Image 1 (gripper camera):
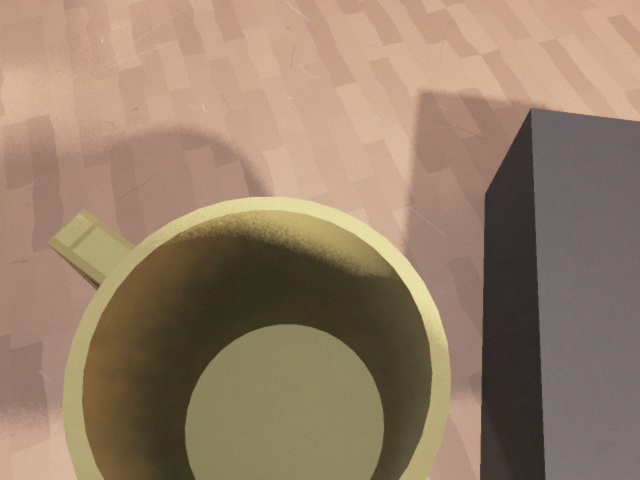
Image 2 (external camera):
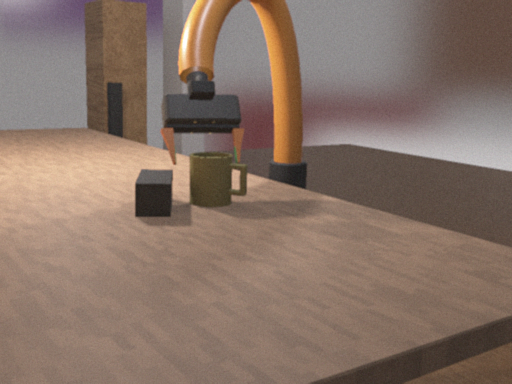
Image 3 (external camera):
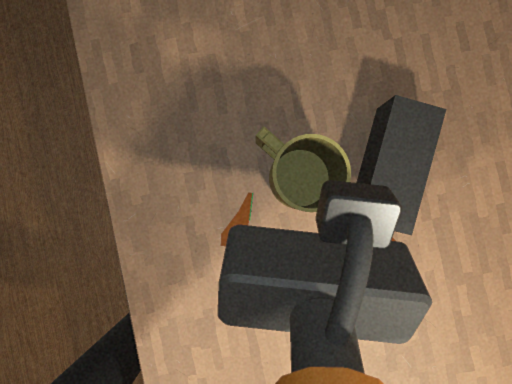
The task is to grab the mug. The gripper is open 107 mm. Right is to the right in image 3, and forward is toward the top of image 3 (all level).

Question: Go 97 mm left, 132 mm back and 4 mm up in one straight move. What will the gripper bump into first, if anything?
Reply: Nothing
